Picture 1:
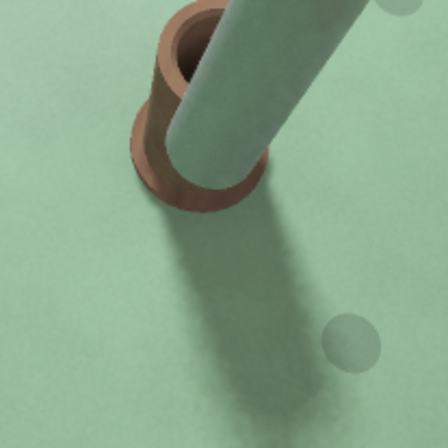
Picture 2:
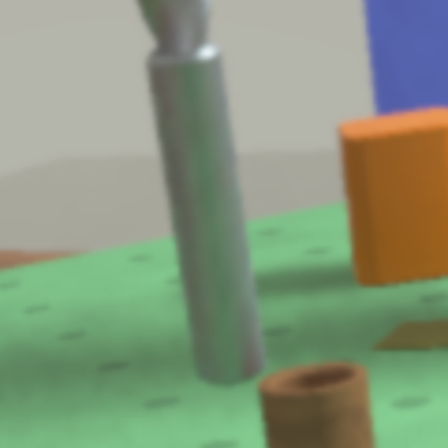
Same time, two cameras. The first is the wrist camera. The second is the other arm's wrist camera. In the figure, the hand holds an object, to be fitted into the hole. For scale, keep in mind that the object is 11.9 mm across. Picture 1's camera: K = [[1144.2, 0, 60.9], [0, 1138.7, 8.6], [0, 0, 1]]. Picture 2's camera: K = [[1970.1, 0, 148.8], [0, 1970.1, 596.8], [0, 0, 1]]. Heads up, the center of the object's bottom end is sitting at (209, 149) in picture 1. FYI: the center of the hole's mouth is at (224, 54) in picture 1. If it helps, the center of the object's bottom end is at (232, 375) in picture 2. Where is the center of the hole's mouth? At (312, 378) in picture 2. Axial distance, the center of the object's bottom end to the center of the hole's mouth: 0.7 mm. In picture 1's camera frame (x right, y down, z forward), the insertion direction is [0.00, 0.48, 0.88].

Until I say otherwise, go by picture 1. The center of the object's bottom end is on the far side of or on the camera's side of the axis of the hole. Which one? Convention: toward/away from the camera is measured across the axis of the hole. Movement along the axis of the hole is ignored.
Camera's side
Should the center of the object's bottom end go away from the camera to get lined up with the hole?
Yes
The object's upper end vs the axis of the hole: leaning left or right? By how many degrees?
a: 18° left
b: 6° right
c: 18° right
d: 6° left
b
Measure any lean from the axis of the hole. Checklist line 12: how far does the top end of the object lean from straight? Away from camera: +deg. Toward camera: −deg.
3°
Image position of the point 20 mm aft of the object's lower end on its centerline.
(248, 82)
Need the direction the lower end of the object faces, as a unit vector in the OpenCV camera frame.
[-0.11, 0.49, 0.86]
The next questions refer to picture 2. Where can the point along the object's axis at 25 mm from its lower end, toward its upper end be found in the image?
(210, 232)
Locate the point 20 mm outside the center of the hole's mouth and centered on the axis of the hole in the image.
(297, 258)
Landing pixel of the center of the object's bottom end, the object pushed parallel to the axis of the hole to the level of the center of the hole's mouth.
(232, 379)
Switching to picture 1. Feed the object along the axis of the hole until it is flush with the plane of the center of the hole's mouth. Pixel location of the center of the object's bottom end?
(208, 151)
